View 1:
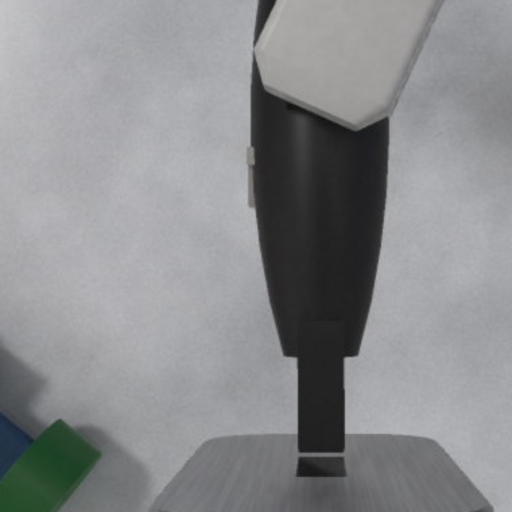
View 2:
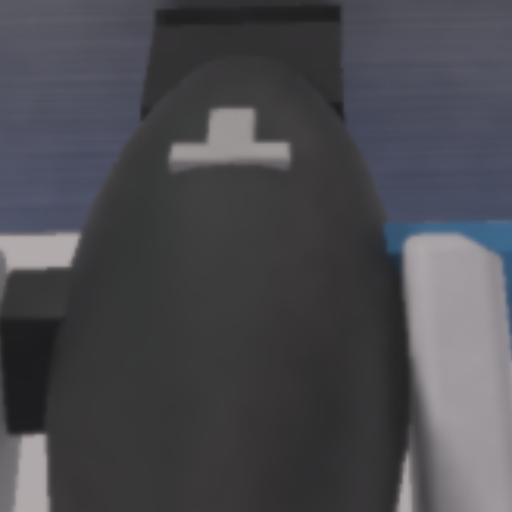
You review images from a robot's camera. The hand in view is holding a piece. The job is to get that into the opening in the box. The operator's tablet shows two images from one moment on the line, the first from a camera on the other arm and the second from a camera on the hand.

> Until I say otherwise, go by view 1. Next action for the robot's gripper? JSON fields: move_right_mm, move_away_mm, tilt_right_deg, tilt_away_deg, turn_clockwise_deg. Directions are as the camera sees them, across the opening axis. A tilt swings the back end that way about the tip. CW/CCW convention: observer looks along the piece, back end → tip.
{"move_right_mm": 0.0, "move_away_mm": 0.0, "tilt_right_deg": 0, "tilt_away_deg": 0, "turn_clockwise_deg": 0}
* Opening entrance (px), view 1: (321, 466)
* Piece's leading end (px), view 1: (321, 444)
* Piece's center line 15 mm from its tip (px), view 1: (320, 263)
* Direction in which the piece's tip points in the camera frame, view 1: [0.00, 1.00, -0.09]
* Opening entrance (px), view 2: (248, 41)
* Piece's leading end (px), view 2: (248, 54)
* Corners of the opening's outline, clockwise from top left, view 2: (153, 9), (341, 4), (342, 72), (157, 77)
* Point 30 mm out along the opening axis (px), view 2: (232, 336)
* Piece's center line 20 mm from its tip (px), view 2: (238, 236)
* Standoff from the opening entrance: 2 mm
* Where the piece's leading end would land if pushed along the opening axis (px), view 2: (248, 41)
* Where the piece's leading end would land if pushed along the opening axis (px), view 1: (321, 466)
